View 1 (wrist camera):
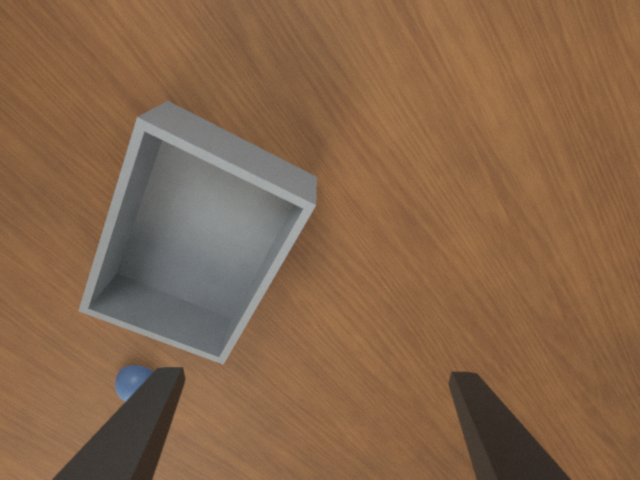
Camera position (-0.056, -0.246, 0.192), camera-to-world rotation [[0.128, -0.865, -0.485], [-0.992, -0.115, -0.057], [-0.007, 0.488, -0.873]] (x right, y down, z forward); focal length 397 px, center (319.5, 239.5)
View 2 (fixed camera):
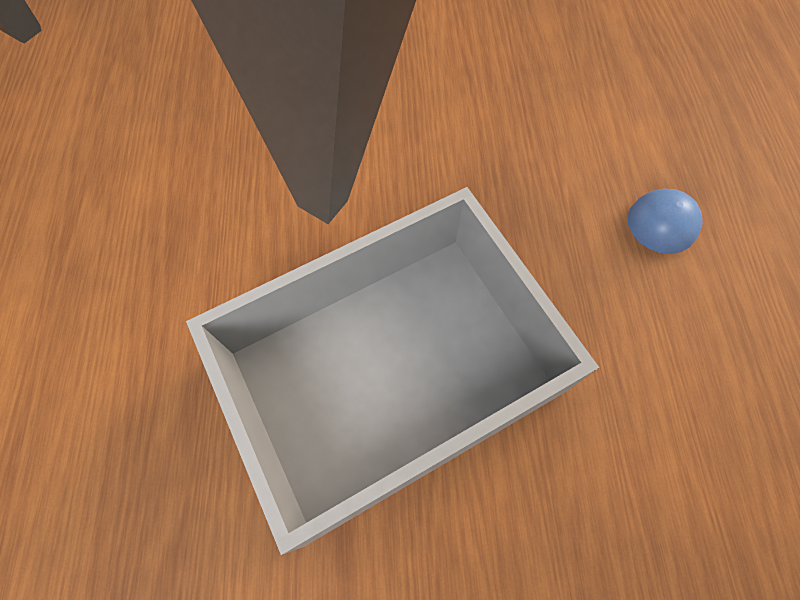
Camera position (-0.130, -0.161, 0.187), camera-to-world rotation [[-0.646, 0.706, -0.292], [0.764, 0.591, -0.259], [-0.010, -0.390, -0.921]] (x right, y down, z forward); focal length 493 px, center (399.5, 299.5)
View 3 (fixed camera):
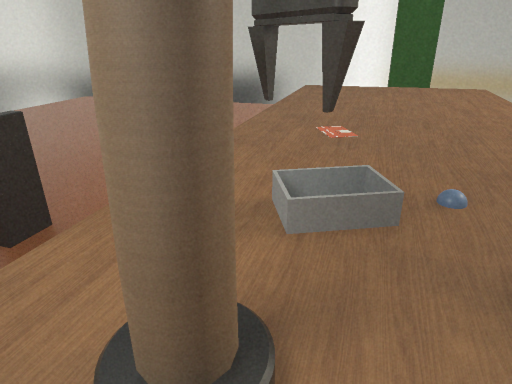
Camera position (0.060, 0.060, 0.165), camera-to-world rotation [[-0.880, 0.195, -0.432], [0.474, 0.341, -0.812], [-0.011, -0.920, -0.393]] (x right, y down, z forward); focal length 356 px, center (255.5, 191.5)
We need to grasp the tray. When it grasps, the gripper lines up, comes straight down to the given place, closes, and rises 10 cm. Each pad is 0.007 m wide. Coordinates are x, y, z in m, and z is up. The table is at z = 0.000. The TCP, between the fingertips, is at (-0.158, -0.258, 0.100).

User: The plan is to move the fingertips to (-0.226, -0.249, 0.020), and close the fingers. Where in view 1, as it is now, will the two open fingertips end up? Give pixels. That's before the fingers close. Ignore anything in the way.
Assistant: (215, 345) and (363, 348)

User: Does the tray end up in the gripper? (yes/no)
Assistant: no
